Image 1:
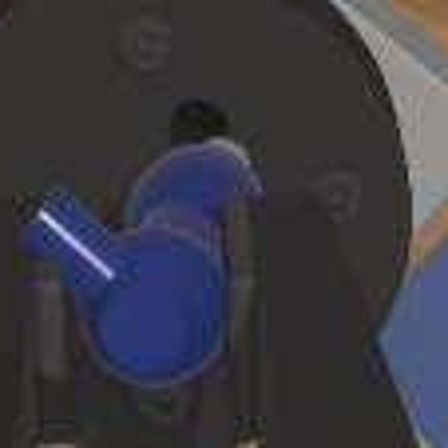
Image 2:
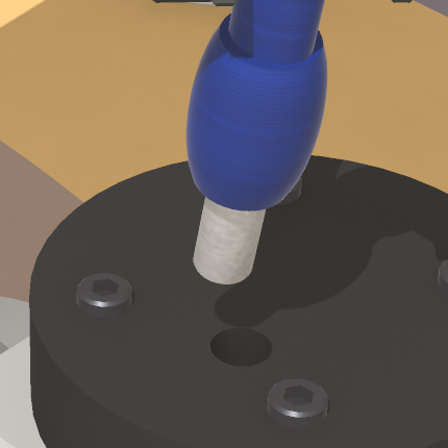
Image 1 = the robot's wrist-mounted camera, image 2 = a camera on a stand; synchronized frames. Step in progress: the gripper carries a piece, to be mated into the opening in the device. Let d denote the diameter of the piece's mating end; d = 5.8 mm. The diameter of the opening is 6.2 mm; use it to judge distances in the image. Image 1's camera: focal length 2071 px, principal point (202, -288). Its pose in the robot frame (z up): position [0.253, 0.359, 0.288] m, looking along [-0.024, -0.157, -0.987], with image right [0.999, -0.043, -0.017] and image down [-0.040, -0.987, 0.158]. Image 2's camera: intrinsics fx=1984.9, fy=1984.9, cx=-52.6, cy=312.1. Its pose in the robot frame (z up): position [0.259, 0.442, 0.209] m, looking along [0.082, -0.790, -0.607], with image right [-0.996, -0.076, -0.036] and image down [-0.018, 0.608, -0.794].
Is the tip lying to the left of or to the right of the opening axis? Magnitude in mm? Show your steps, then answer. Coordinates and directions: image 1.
Tip at (220, 166), opening at (198, 129)
Gap along the axis ≈ 10.1 mm
Pushed straight in, it lands at (221, 129)
Its miss has a component of 23.1 px right
Scale that way ≈ 9.74 px/mm
Offset = 23.1 / 9.74 = 2.4 mm
Answer: right, 2.4 mm

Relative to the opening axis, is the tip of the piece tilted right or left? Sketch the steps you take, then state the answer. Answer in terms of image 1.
Tip at (220, 166)
50 mm back along its center line: (144, 327)
If it were straight, that would be at (215, 421)
The difference has a component of 74.4 px left
At about 13.51 px/mm, that's 74.4 / 13.51 = 5.5 mm
Its back end leans asin(5.5 / 50) = 6° that way, so its tip points right
Answer: right

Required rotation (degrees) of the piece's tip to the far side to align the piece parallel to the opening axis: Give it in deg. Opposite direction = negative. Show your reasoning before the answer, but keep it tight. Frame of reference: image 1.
Tip at (220, 166)
50 mm back along its center line: (144, 327)
If it were straight, that would be at (215, 421)
The difference has a component of 85.9 px to the near side
At about 12.78 px/mm, that's 85.9 / 12.78 = 6.7 mm
Its back end leans asin(6.7 / 50) = 8° that way, so its tip points to the far side
Answer: -8
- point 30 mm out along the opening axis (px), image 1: (192, 250)
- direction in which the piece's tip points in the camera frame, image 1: [0.12, -0.02, 0.99]
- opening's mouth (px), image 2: (241, 346)
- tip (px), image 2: (222, 264)
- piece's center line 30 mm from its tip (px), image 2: (275, 18)
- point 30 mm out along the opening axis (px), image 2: (259, 90)
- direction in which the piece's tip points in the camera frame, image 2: [-0.05, 0.69, 0.72]
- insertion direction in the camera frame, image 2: [0.04, 0.79, 0.61]
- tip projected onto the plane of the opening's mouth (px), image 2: (217, 345)

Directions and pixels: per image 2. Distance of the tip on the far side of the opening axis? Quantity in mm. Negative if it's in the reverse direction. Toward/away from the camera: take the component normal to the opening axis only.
0.0
